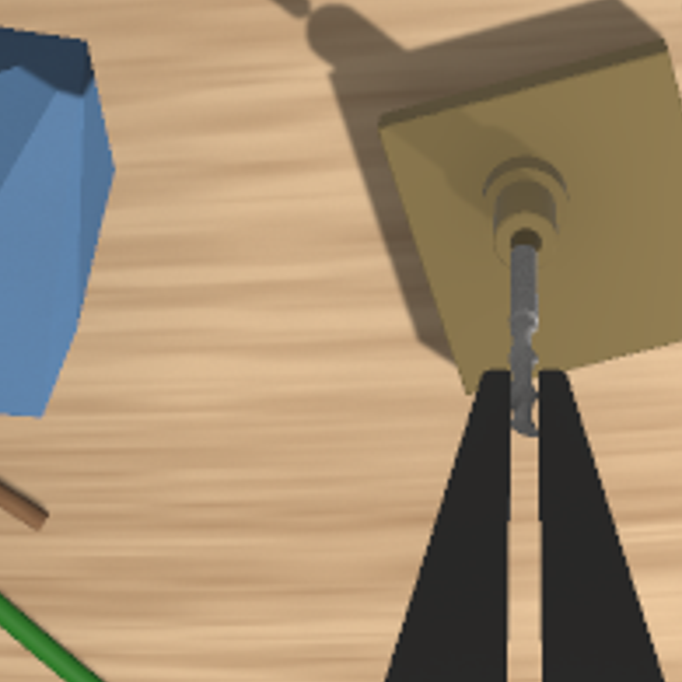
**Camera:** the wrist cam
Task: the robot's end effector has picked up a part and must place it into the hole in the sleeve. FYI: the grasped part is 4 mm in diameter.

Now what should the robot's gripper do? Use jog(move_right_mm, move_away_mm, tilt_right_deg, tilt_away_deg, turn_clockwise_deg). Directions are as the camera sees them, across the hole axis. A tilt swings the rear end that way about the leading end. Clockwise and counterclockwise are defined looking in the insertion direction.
jog(0.3, -0.1, 0, 0, 0)
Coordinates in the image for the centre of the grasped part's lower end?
(523, 254)
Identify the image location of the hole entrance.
(525, 243)
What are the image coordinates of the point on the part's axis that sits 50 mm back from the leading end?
(524, 419)
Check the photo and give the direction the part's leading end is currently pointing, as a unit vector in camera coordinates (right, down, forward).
[0.00, -0.28, 0.96]
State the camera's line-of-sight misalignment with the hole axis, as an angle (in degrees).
23°
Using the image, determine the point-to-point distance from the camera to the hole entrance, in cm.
24.0 cm
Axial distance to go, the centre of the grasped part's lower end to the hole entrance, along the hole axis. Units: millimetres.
4.2 mm
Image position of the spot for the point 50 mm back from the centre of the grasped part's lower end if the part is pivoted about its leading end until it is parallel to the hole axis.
(523, 419)
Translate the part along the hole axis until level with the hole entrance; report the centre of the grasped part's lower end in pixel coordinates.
(523, 244)
